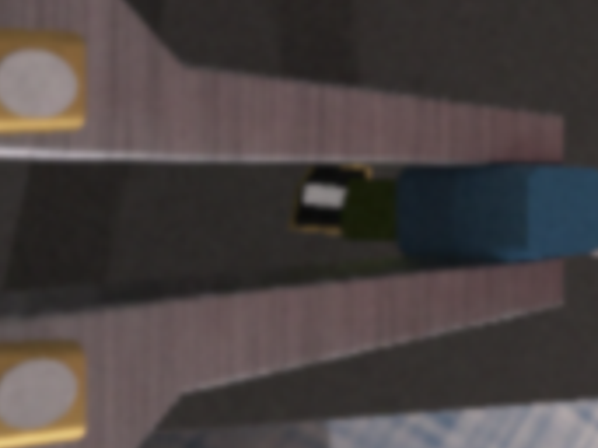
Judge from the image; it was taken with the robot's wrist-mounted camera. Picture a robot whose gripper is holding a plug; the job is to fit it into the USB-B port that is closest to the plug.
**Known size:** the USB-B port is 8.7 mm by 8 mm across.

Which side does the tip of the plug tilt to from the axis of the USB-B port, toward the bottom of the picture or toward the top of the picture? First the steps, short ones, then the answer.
Tip at [369, 208]
30 mm back along its center line: [562, 211]
If it were straight, that would be at [530, 240]
The difference has a component of 34.5 px toward the top of the picture
At about 9.26 px/mm, that's 34.5 / 9.26 = 3.7 mm
Its back end leans asin(3.7 / 30) = 7° that way, so its tip points toward the bottom of the picture
=> down
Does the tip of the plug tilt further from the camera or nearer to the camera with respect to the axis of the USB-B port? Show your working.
Tip at [369, 208]
30 mm back along its center line: [562, 211]
If it were straight, that would be at [530, 240]
The difference has a component of 26.5 px further from the camera
At about 7.68 px/mm, that's 26.5 / 7.68 = 3.5 mm
Its back end leans asin(3.5 / 30) = 7° that way, so its tip points nearer to the camera
=> nearer
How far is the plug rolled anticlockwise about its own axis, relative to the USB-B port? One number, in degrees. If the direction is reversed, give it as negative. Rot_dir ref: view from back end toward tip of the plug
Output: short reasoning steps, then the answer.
Across its tip, its midline runs from [369, 178] to [369, 238]
Matched to the USB-B port, that would run from [373, 178] to [366, 238]
So it's rolled about 7° anticlockwise
=> 7
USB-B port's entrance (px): [335, 197]
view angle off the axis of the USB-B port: 29°
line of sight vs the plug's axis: 38°
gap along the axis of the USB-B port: 5.6 mm
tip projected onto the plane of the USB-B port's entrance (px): [343, 203]
